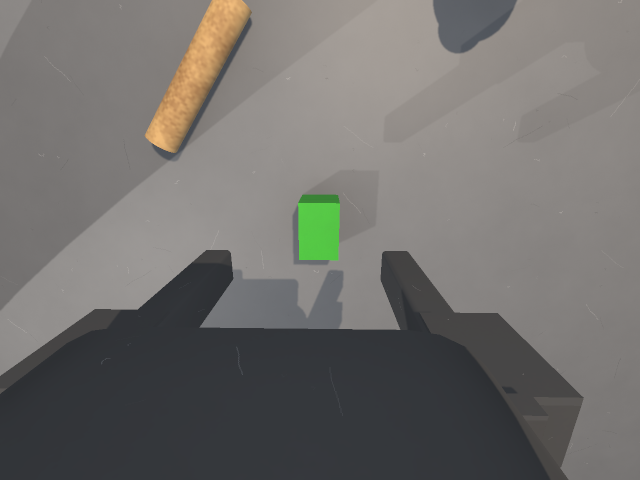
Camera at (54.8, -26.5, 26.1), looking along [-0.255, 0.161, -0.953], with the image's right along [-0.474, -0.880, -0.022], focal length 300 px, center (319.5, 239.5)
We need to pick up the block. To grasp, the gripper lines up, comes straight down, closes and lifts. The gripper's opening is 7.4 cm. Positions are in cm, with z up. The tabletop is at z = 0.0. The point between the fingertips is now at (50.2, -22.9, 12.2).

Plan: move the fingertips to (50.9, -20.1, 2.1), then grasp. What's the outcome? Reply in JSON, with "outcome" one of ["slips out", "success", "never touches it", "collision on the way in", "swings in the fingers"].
{"outcome": "collision on the way in"}

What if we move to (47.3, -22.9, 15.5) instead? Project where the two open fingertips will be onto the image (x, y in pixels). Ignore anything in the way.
(247, 349) and (422, 352)

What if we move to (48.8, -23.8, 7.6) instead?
(276, 250) and (390, 250)
